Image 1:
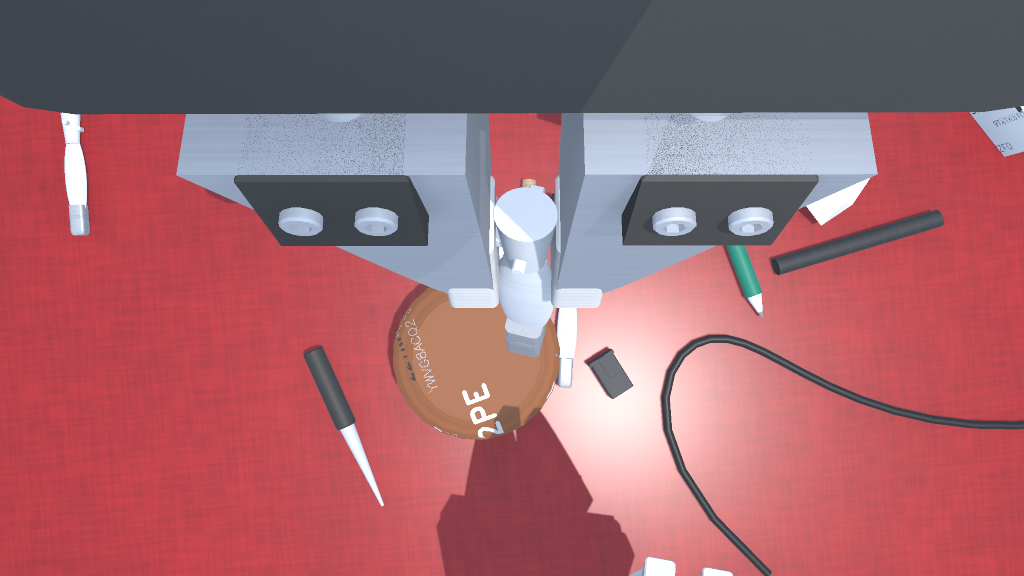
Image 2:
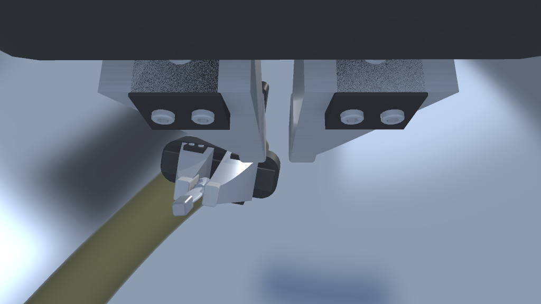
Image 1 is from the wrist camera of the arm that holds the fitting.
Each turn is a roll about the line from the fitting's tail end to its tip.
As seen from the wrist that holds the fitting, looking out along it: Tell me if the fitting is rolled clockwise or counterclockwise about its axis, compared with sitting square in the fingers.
Clockwise

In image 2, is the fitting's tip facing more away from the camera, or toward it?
Toward
